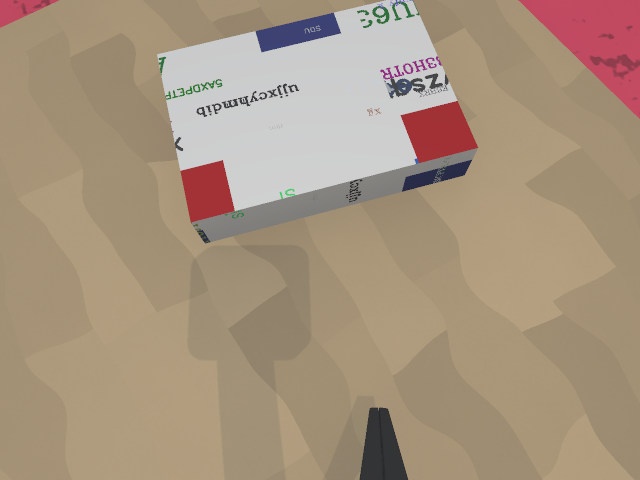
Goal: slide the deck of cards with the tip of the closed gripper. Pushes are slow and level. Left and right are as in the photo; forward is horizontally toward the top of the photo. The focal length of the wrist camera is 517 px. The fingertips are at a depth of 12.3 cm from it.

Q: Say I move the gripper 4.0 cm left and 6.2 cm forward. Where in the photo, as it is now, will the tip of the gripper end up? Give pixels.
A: [227, 184]

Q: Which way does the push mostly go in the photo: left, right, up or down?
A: up

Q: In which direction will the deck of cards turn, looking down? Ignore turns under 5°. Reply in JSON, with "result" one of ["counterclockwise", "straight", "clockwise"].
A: {"result": "clockwise"}

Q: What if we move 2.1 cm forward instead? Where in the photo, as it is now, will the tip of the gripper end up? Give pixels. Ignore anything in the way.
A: [374, 329]

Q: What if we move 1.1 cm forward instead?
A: [376, 368]
